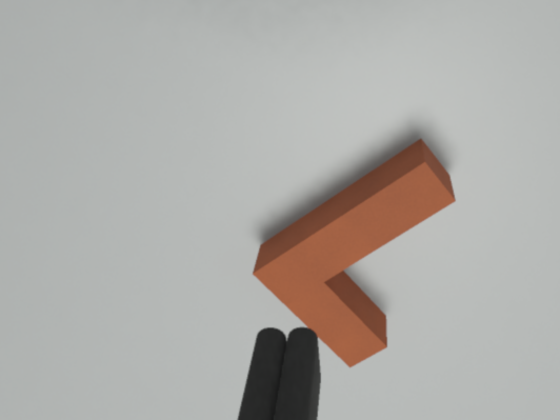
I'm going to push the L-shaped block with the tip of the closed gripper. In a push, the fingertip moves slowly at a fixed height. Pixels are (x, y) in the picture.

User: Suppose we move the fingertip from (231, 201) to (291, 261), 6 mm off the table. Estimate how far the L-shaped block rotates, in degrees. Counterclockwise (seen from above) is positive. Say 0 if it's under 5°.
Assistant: 19
